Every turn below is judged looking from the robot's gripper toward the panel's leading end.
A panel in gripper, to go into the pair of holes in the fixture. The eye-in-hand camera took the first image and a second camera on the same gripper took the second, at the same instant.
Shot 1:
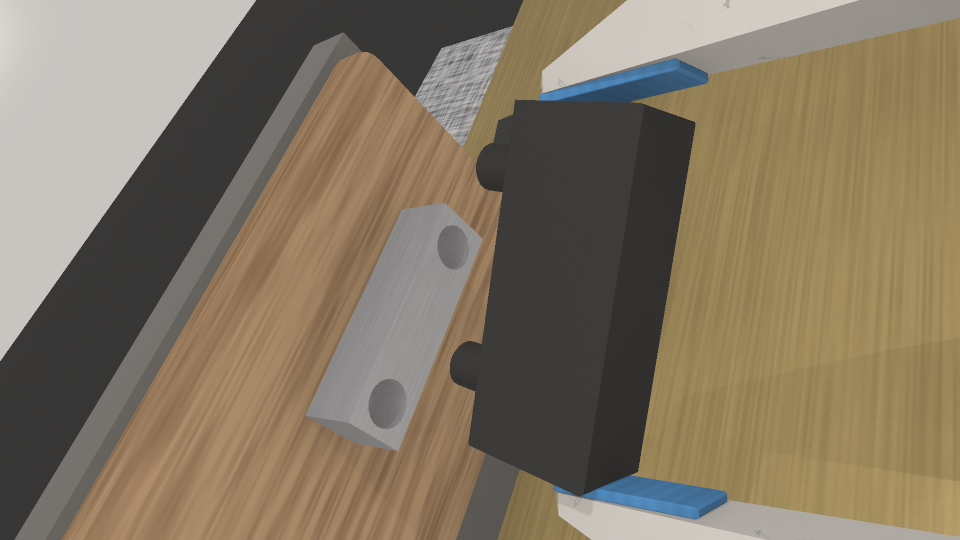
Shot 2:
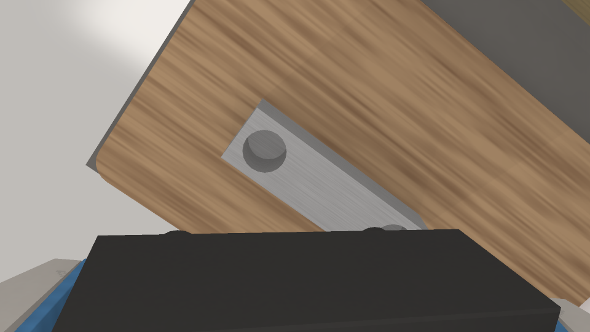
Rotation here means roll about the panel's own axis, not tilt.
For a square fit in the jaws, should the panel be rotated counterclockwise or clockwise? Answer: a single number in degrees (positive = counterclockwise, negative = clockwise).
0

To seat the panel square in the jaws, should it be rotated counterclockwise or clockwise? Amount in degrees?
0 degrees
